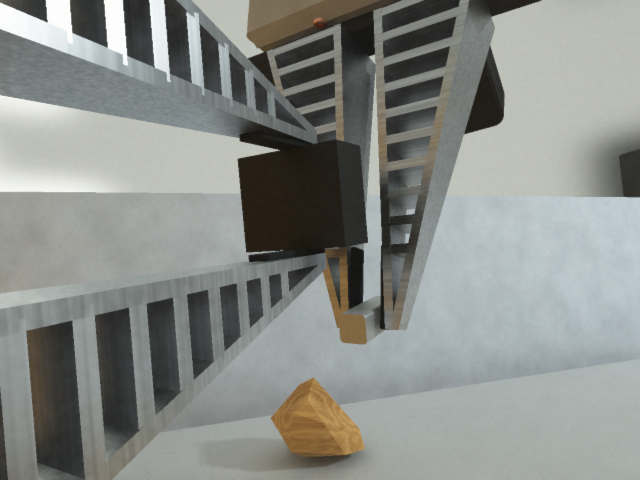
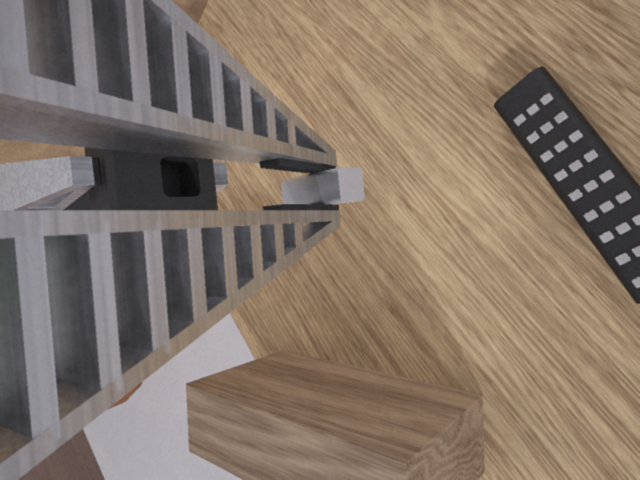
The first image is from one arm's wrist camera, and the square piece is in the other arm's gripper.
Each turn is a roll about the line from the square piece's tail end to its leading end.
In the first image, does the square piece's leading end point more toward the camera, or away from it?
toward

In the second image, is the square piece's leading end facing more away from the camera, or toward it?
away
